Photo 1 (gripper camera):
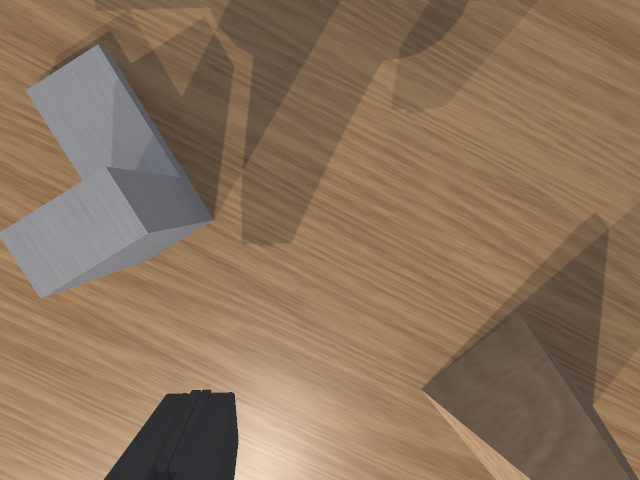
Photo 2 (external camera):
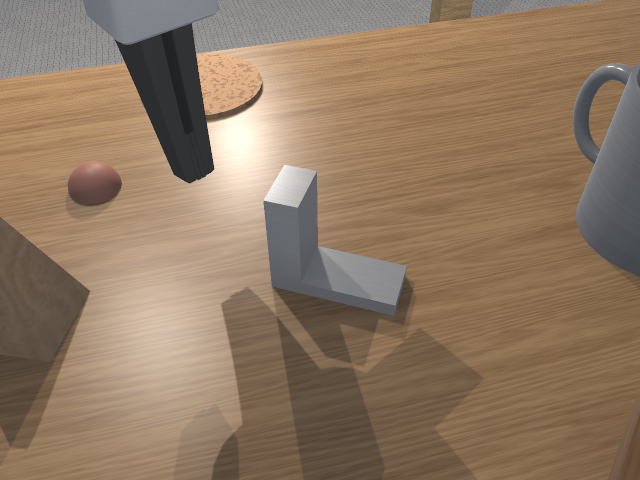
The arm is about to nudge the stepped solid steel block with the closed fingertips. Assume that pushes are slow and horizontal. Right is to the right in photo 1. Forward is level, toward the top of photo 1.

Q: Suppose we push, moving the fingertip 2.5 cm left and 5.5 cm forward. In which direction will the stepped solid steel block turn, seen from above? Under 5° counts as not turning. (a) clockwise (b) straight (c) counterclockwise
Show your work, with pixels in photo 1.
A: The push goes from (204, 414) to (99, 203).
In photo 1, it goes mostly up.
The center of mass is at (123, 196). Projected to the push's height, it's at (62, 196).
The push's line passes right of the center of mass.
Pushing up, right of the center of mass, turns it counterclockwise.
Answer: c
